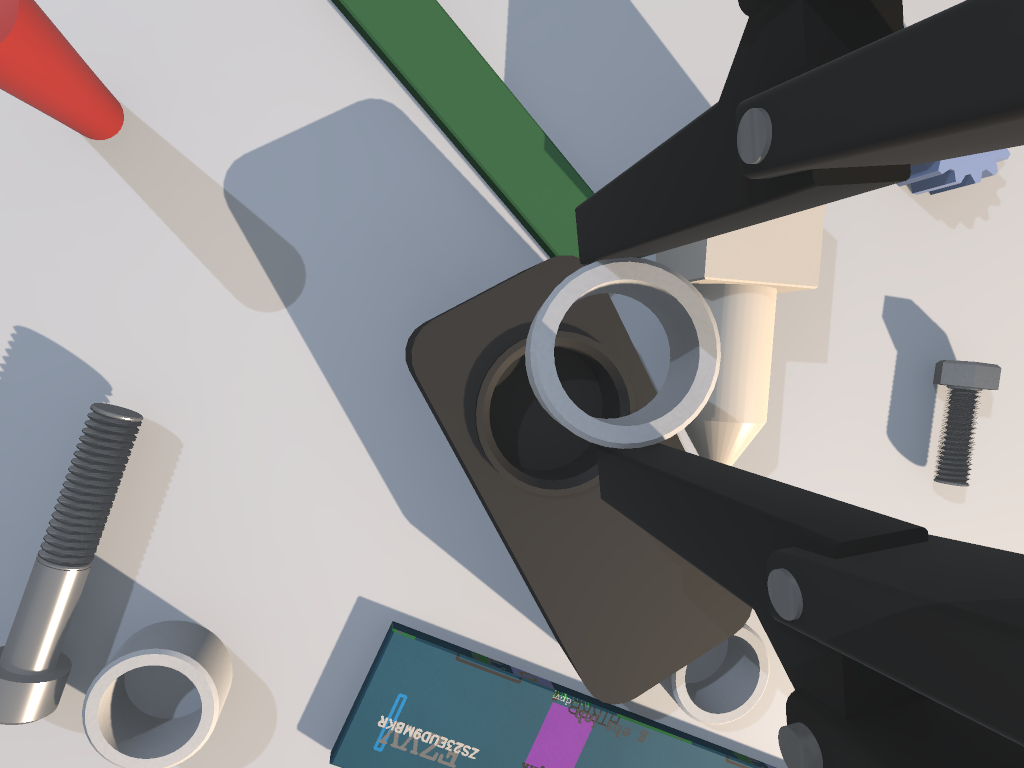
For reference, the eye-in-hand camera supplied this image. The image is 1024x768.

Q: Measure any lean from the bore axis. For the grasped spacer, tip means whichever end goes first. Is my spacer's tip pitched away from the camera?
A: Yes.
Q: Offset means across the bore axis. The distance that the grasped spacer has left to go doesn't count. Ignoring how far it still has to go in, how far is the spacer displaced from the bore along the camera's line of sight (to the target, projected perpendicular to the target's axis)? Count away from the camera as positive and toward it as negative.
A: -4.9 mm
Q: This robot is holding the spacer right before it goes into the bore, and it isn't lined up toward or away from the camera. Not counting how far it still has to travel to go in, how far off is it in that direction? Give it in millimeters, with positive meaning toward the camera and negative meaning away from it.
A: +4.9 mm
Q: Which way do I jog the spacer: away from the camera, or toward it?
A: away
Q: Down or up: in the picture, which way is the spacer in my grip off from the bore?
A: up
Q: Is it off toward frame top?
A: Yes
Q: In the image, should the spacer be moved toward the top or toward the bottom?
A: Bottom
